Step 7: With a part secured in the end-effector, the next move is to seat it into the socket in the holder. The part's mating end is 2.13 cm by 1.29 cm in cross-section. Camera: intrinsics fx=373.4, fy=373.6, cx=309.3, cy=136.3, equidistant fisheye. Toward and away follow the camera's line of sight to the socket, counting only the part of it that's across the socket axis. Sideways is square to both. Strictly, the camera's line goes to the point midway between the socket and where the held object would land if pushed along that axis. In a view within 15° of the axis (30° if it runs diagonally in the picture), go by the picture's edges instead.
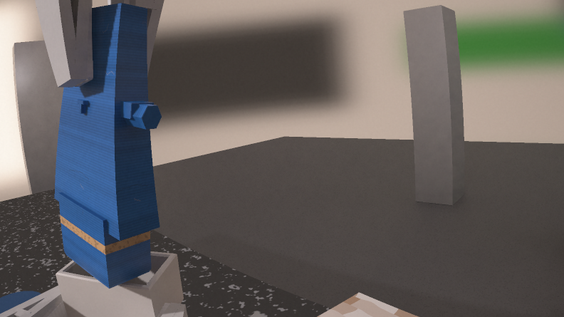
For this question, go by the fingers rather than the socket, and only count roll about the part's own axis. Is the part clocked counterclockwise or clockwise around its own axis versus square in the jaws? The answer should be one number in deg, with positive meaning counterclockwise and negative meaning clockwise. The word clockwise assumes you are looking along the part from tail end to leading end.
4
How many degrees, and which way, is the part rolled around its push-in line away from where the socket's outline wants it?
26° clockwise.
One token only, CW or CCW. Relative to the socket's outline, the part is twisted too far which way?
CW
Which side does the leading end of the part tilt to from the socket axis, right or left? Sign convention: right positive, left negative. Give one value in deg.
-5
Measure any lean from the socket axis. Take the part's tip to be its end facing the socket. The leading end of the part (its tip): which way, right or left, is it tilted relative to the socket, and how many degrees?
Left, 5°
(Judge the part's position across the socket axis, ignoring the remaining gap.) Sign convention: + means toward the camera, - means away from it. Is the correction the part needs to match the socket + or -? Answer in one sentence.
The correction is -.
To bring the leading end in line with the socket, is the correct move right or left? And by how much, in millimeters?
right, 2.8 mm
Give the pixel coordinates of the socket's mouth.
[116, 263]
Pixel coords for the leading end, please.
[105, 263]
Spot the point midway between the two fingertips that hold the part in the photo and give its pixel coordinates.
[103, 83]
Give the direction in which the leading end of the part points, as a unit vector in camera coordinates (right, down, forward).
[-0.11, 0.98, 0.14]
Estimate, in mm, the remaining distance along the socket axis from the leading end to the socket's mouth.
2.3 mm
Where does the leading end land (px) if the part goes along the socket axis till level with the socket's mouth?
[107, 271]
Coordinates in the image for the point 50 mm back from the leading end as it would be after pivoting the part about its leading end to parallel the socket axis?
[84, 55]
